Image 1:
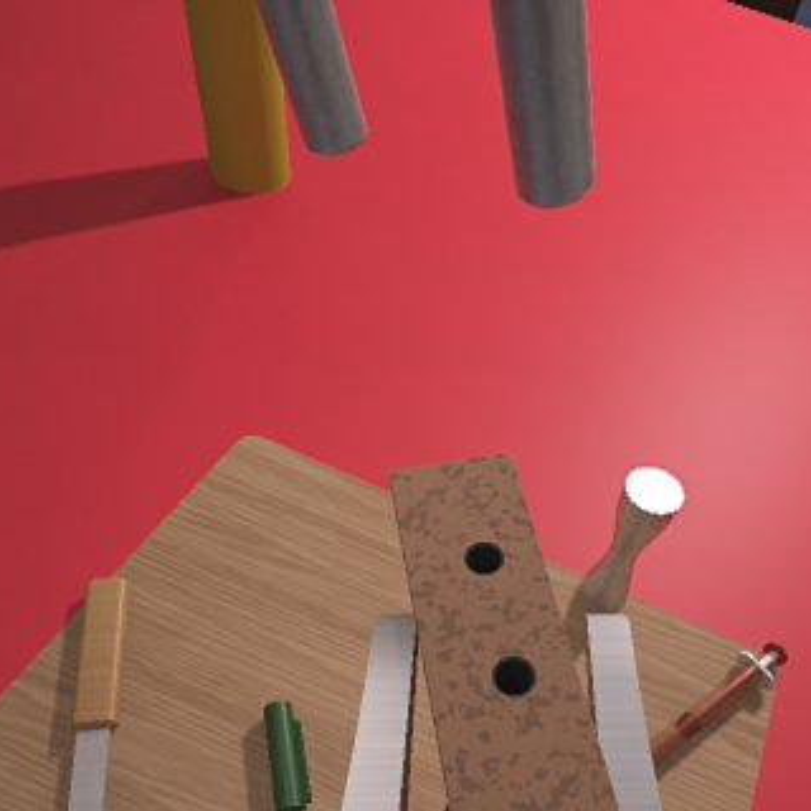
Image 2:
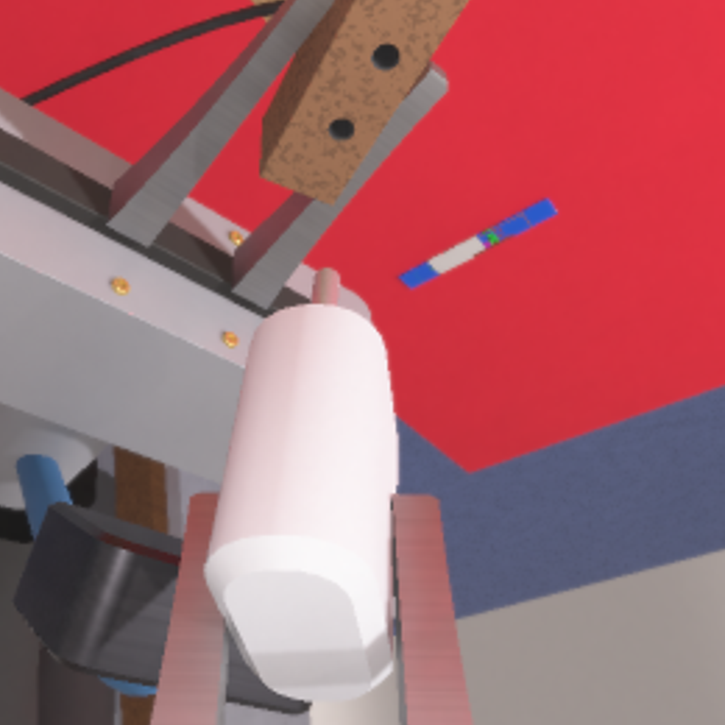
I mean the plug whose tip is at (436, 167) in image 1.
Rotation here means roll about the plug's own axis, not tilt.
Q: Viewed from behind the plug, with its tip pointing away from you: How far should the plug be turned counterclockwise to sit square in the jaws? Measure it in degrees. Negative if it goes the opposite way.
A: -10

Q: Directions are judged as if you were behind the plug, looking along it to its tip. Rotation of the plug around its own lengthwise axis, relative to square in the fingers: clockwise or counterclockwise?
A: Counterclockwise
